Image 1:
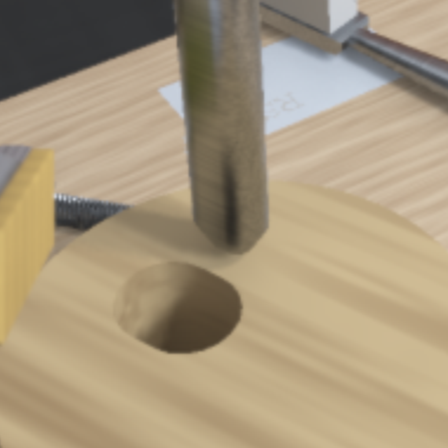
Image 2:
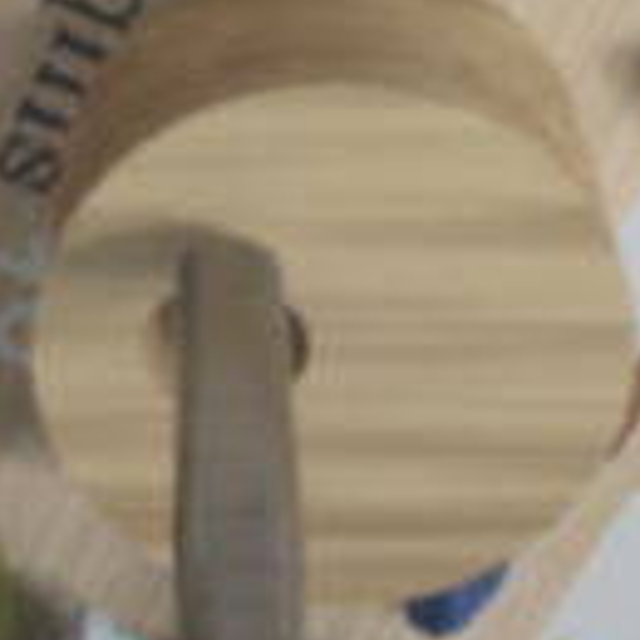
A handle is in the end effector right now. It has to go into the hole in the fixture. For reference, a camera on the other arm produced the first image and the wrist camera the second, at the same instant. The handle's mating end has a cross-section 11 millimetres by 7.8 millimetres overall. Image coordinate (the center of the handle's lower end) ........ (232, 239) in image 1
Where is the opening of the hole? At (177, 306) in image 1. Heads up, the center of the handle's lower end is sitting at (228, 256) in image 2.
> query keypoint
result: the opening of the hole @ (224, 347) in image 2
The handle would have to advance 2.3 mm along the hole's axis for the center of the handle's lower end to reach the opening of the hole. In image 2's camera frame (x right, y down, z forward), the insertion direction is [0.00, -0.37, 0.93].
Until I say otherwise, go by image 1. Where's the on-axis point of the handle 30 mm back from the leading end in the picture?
(220, 68)

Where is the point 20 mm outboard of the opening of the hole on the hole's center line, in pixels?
(161, 194)

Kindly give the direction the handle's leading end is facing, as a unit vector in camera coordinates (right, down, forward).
[0.03, 0.80, 0.60]

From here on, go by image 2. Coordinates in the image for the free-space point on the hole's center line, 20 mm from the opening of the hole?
(221, 456)

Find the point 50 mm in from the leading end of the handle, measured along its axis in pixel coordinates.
(239, 556)

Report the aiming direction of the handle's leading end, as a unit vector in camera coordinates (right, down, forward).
[-0.03, -0.37, 0.93]

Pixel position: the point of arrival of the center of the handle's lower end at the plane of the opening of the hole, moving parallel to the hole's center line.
(229, 245)

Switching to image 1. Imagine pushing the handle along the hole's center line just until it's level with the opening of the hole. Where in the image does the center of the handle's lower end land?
(233, 251)

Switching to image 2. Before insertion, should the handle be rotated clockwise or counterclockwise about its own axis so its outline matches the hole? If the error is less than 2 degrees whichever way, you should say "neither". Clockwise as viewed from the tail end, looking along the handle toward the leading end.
neither

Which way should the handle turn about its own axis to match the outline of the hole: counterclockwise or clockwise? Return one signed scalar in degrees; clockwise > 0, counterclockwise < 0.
0

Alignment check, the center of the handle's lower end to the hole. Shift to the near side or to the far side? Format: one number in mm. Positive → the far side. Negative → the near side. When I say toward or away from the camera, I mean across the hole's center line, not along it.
12.2

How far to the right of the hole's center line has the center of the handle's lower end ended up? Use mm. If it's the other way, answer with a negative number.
0.1

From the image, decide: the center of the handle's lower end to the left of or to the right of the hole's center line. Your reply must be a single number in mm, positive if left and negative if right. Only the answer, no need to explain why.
-0.1
